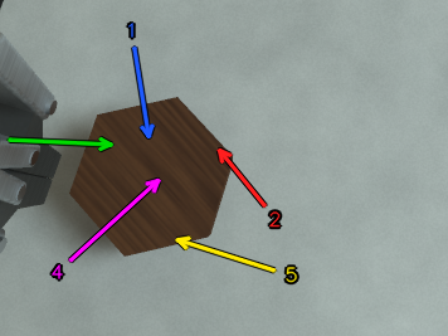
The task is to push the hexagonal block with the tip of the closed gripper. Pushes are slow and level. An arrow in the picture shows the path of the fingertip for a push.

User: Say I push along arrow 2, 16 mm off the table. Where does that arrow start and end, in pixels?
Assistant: From [264, 205] to [219, 150]

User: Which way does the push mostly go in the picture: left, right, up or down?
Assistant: up

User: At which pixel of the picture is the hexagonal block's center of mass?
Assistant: [157, 177]

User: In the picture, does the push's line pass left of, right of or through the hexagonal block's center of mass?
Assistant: Right of it

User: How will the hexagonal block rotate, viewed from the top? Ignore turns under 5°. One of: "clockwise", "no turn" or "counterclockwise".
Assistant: counterclockwise
